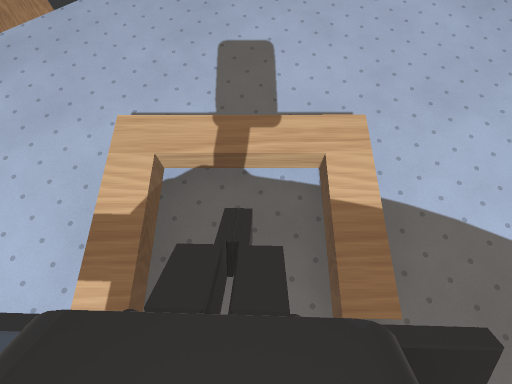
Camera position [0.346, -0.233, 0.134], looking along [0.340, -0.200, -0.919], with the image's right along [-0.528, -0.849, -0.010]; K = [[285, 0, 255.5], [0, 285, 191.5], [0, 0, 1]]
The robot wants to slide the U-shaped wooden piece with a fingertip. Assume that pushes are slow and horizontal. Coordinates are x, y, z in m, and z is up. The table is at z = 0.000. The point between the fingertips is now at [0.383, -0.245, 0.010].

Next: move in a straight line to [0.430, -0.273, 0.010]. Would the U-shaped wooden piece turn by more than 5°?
No
